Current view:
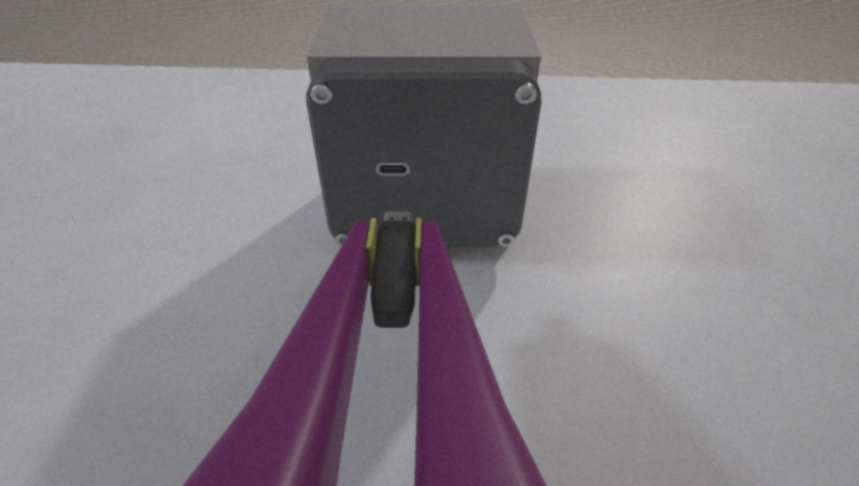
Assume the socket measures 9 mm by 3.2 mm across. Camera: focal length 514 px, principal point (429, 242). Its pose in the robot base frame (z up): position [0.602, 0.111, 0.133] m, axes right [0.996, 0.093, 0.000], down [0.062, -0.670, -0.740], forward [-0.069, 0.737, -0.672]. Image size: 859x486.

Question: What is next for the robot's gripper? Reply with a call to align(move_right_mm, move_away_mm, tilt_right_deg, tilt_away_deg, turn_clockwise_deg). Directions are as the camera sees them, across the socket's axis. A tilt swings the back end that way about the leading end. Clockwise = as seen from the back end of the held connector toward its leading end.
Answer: align(-2.9, 0.5, 0, 0, 0)
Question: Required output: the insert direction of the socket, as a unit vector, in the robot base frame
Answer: [-0.09, 1.00, 0.00]
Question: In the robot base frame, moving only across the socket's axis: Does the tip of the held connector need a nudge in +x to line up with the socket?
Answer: no
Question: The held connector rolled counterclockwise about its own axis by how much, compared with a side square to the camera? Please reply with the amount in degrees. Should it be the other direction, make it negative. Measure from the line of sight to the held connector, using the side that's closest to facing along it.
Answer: +5
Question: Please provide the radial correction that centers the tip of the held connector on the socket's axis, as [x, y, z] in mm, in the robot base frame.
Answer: [-3.0, -0.3, -0.2]
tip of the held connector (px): (398, 214)
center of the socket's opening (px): (392, 169)
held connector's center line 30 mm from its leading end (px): (393, 292)
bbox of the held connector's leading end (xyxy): [384, 211, 413, 217]
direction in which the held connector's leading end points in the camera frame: [0.00, -0.67, 0.74]
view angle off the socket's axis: 34 deg
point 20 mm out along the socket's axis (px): (389, 208)
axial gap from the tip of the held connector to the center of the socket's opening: 23.2 mm
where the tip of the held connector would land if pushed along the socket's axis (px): (402, 168)
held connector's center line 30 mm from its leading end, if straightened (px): (393, 292)
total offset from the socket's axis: 3.0 mm
